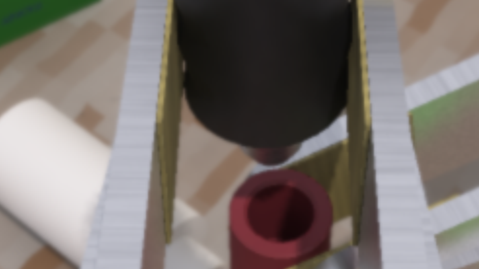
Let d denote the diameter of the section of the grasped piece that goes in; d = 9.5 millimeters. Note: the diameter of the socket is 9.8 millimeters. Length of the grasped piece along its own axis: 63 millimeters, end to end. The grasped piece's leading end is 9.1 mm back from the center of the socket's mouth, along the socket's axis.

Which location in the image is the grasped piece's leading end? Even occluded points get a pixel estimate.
(271, 148)
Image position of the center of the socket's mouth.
(280, 210)
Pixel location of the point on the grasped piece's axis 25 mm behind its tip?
(265, 31)
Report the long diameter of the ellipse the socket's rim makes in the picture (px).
68 px
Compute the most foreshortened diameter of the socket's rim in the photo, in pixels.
57 px
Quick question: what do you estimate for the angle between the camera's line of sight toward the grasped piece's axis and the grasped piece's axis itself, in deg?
36°
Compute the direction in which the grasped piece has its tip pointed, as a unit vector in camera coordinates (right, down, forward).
[0.04, 0.66, 0.75]
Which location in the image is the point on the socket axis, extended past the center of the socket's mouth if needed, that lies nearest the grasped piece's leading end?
(282, 175)
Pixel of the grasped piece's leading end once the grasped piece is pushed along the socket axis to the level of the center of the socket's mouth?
(270, 183)
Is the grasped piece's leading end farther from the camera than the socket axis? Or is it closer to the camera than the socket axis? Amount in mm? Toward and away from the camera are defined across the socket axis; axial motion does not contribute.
farther, 4.5 mm
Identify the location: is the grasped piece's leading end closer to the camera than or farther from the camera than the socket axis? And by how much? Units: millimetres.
farther, 4.5 mm
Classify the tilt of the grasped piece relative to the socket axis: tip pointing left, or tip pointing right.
right
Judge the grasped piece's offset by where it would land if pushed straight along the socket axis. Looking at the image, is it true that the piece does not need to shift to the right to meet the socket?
No
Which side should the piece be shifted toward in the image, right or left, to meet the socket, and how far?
Right, 1.6 mm
